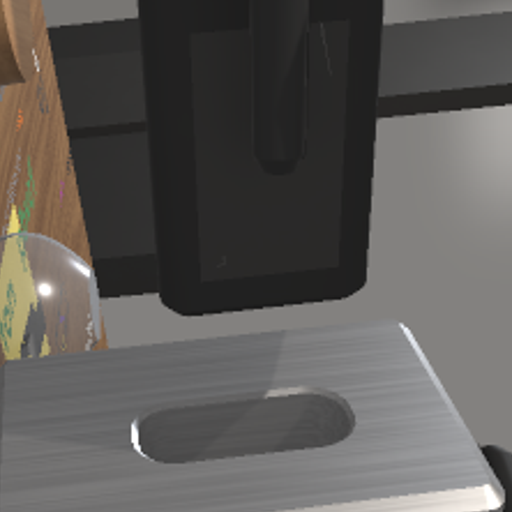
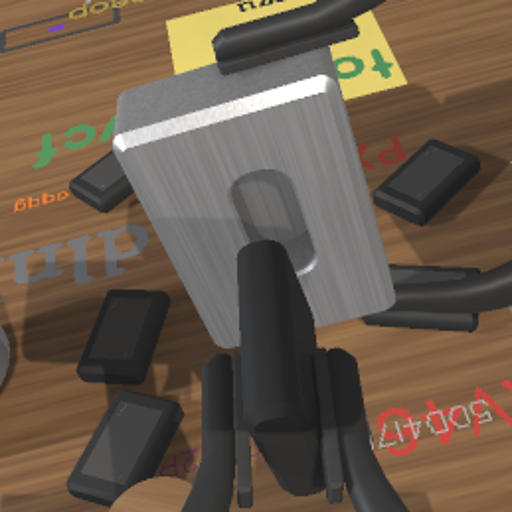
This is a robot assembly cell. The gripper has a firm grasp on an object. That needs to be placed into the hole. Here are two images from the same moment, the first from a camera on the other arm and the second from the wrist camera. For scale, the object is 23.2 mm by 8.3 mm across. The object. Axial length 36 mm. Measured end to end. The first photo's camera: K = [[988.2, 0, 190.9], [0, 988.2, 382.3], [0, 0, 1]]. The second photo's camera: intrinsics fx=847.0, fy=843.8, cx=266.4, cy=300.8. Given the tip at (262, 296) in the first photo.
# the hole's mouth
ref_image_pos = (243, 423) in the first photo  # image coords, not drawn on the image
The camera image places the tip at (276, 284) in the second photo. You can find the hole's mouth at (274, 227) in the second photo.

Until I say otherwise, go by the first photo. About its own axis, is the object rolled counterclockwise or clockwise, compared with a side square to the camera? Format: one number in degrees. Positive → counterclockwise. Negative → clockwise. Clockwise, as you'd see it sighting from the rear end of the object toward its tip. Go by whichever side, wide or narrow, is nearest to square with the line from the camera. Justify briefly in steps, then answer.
Across its tip, its midline runs from (173, 306) to (350, 286)
Square to the camera, that would run from (172, 297) to (353, 295)
So it's rolled about 12° counterclockwise
Answer: 12
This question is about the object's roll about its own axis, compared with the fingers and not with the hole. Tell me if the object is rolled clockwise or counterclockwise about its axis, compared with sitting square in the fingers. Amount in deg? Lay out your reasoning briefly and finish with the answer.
Across its tip, its midline runs from (173, 306) to (350, 286)
Square in the fingers, that would run from (173, 292) to (353, 299)
So it's rolled about 17° counterclockwise
Answer: counterclockwise, 17°
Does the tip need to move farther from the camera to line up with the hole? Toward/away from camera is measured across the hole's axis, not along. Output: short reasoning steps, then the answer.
The first photo: tip at (262, 296), hole at (243, 423)
The second photo: tip at (276, 284), hole at (274, 227)
Let g be the gap along the axis, d the offset away from the first photo's camera, and s the offset to the right in the first photo
s ≈ 2.4 mm
In the first photo it looks 14.3 mm out along the axis: 0.79 g + 0.61 d - 0.01 s = 14.3
In the second photo it looks -0.7 mm across the axis (right is positive): -1.0 d - 0.04 s = -0.7
Solving: g = 17.7 mm, d = 0.6 mm
Answer: no
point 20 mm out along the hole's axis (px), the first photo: (240, 280)
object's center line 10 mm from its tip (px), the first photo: (261, 214)
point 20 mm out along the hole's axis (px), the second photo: (282, 303)
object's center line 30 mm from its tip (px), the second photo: (288, 426)
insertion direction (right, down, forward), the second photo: [-0.06, -0.71, 0.70]
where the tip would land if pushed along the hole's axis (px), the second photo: (270, 218)
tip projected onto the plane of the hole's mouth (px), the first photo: (262, 420)
